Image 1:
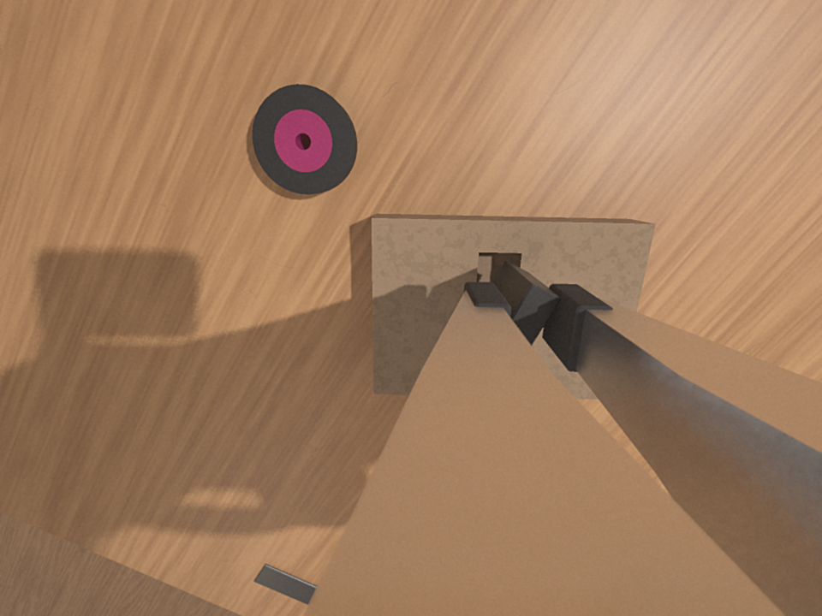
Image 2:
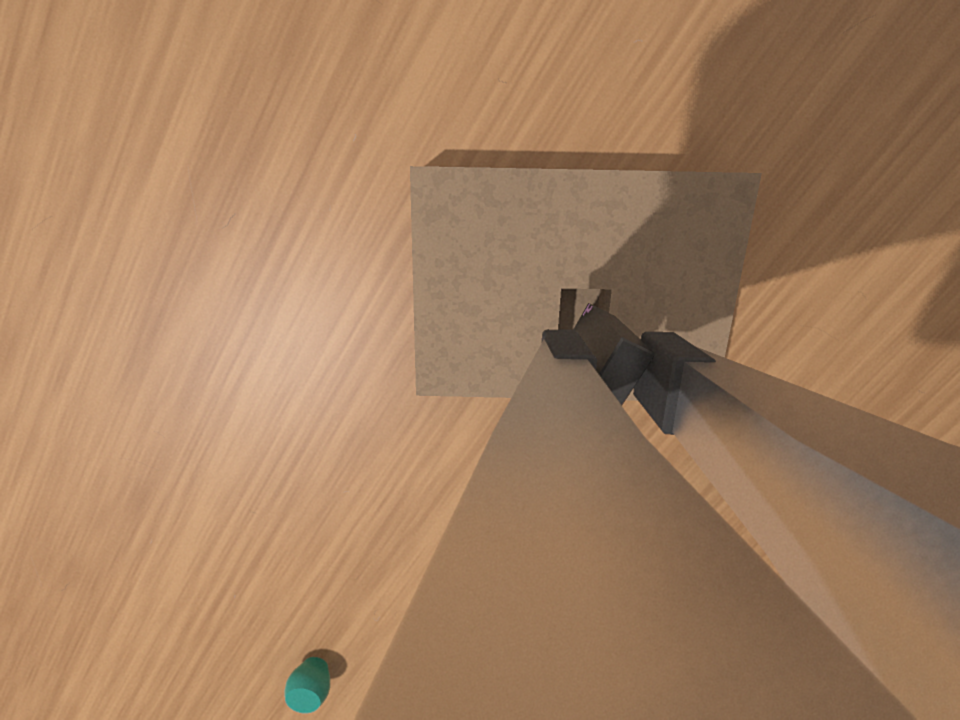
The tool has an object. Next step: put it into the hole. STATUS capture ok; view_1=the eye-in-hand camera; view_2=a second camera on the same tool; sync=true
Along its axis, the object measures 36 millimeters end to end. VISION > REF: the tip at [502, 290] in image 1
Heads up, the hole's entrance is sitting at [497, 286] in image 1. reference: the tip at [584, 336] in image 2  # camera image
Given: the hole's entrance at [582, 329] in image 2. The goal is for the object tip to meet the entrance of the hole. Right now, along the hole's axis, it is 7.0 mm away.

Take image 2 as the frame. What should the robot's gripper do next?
Turn the object 25 degrees counterclockwise, as seen from its back end. Then slide it straight in.
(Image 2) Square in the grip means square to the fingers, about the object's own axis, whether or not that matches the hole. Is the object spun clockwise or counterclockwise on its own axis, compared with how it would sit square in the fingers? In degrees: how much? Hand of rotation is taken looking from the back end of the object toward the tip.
clockwise, 25 degrees
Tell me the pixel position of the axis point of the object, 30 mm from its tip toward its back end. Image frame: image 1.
[523, 315]
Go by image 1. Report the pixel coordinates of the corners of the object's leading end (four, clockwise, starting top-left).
[505, 262], [526, 272], [499, 317], [480, 307]
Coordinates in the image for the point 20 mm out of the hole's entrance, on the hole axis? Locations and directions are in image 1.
[508, 302]
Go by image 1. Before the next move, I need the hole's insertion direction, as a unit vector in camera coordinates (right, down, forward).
[0.01, -0.32, 0.95]
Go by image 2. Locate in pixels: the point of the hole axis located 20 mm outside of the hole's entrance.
[596, 347]
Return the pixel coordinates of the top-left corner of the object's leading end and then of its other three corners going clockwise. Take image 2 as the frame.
[588, 304], [612, 316], [581, 367], [558, 356]
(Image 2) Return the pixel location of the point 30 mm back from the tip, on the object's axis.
[610, 372]
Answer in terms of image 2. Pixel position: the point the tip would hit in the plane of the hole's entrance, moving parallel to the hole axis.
[580, 331]
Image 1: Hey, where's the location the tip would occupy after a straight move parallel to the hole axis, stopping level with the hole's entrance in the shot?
[498, 285]
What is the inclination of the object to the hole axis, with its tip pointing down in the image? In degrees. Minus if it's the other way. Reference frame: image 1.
2
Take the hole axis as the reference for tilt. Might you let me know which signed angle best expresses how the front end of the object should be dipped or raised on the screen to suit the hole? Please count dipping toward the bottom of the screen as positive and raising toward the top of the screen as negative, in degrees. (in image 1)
-2°
